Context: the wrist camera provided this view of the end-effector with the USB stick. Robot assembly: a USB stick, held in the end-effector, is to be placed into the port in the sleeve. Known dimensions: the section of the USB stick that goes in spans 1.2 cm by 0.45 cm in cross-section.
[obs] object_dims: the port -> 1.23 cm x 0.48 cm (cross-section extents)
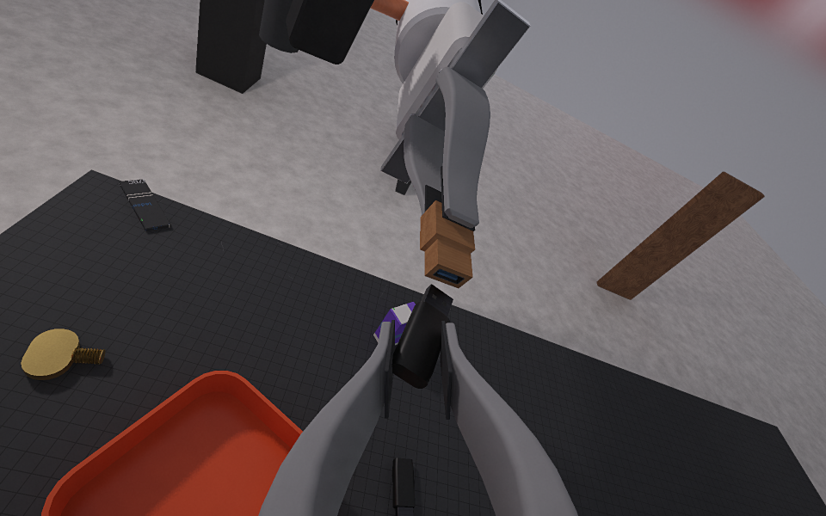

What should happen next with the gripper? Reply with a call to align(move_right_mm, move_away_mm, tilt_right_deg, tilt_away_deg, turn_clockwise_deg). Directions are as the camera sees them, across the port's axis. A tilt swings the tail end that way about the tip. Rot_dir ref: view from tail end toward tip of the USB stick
align(4.0, -9.5, 16, 13, 2)
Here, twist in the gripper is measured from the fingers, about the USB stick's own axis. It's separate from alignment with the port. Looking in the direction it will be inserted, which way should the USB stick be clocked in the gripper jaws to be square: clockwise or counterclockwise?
Counterclockwise
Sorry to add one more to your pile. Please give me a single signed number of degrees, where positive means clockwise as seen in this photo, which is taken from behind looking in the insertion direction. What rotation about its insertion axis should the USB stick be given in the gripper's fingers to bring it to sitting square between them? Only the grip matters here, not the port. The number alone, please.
-30.8
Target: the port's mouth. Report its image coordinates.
x=448, y=276
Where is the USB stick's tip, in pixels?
x=439, y=293
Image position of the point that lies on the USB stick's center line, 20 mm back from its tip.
x=426, y=327
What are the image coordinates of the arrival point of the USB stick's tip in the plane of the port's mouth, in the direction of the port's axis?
x=439, y=289
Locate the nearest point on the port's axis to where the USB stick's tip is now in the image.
x=448, y=280
